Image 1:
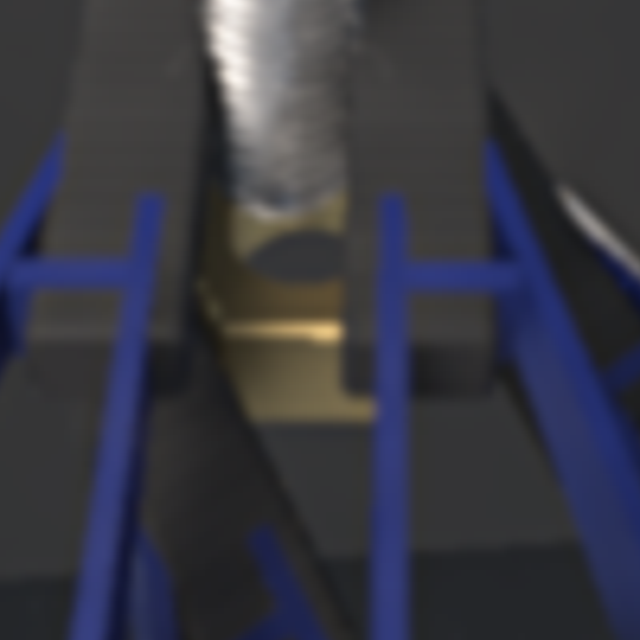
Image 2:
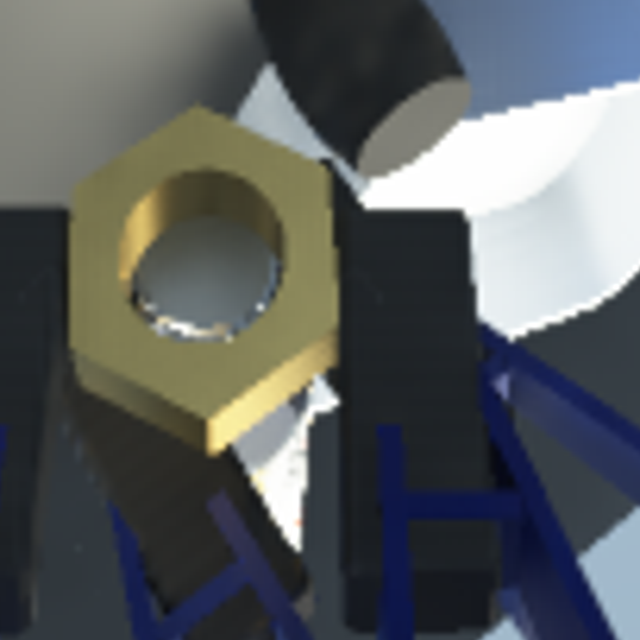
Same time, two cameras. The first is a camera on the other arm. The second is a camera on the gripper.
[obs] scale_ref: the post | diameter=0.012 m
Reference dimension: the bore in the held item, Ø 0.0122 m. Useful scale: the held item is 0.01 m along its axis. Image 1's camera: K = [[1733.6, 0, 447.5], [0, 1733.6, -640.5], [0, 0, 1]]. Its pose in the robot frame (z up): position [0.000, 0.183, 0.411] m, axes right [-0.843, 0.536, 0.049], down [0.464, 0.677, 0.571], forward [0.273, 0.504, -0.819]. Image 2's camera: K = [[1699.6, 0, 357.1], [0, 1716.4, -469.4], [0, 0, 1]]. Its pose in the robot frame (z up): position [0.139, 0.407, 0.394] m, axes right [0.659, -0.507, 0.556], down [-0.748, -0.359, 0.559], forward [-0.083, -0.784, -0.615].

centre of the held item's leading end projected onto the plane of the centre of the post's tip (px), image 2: (206, 306)
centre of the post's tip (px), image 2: (206, 256)
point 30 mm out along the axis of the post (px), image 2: (196, 108)
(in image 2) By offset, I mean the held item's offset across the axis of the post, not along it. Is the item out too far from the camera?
No
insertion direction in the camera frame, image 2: [-0.05, 0.65, 0.76]
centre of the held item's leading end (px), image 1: (306, 211)
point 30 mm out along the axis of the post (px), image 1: (281, 393)
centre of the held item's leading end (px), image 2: (206, 296)
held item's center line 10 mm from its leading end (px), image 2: (203, 254)
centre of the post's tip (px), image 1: (283, 154)
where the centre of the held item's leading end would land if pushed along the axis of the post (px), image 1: (307, 191)
